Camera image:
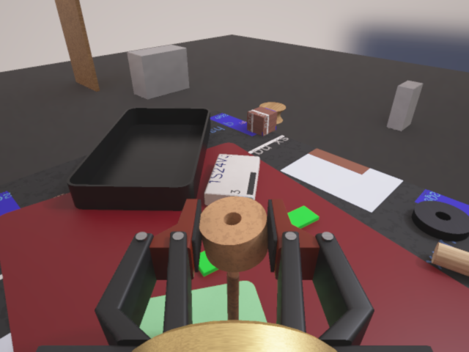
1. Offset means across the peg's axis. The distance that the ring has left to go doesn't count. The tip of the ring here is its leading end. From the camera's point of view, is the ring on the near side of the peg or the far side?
The near side.
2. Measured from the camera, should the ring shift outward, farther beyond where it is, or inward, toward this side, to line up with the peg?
Outward
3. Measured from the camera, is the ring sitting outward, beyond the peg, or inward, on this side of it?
Inward
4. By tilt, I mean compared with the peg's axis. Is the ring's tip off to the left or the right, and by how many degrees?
The right, 6°
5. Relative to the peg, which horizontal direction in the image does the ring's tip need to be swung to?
Left
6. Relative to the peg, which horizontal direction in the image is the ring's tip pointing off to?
Right
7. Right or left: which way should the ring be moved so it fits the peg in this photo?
left
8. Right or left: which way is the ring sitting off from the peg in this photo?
right
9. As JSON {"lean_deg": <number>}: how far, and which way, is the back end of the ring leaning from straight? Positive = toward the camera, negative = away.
{"lean_deg": 4}
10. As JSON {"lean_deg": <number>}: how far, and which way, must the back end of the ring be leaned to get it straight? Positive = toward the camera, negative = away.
{"lean_deg": -4}
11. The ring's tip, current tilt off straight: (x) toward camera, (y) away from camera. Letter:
y
